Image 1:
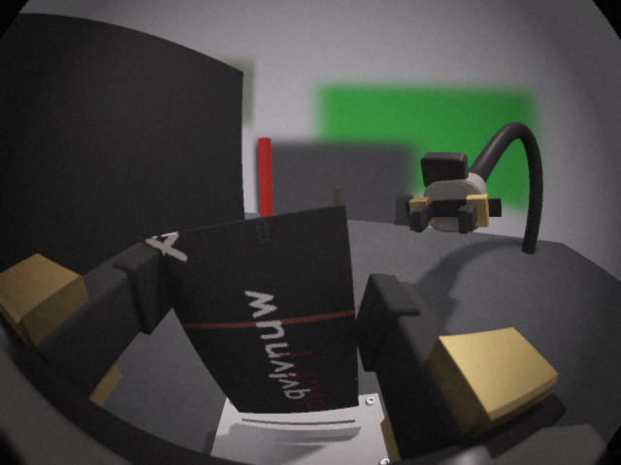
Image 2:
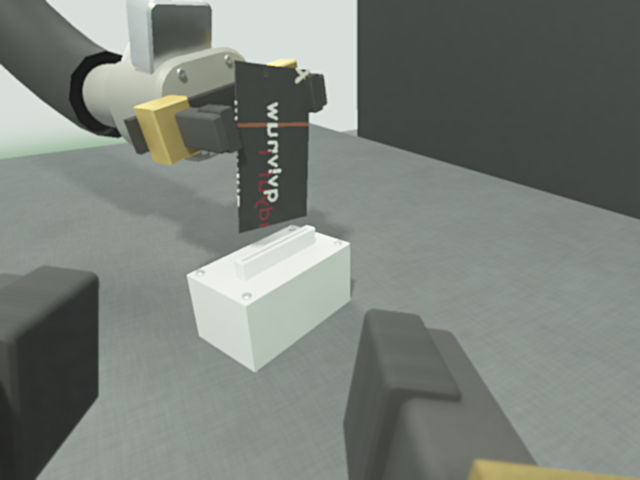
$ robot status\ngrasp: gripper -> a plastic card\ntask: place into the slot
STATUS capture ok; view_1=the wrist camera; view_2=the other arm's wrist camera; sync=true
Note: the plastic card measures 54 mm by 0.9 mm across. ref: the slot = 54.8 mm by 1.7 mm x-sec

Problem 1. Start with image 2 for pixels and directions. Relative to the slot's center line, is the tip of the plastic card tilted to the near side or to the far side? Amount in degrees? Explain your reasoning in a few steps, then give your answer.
If it were straight, the plastic card would be seen about 67° from end-on
It's seen about 74° from end-on
Its back end leans 74 - 67 = 7° to the far side, so its tip points to the near side
Answer: 7 degrees to the near side
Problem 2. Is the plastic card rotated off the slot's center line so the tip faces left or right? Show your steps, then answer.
Tip at (275, 224)
50 mm back along its center line: (275, 136)
If it were straight, that would be at (267, 138)
The difference has a component of 8.5 px right
At about 1.86 px/mm, that's 8.5 / 1.86 = 4.6 mm
Its back end leans asin(4.6 / 50) = 5° that way, so its tip points left
Answer: Left
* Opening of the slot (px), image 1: (297, 423)
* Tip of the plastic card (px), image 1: (296, 412)
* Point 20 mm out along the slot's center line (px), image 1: (295, 404)
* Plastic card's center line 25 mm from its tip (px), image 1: (283, 383)
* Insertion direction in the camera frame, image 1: [0.00, 0.96, 0.28]
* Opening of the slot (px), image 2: (277, 243)
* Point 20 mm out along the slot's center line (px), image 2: (274, 212)
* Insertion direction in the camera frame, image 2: [0.04, 0.90, 0.43]
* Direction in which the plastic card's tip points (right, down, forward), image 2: [-0.04, 0.95, 0.31]
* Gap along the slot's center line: 12.6 mm
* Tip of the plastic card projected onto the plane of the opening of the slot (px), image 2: (277, 243)
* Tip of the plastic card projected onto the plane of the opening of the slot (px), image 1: (297, 423)
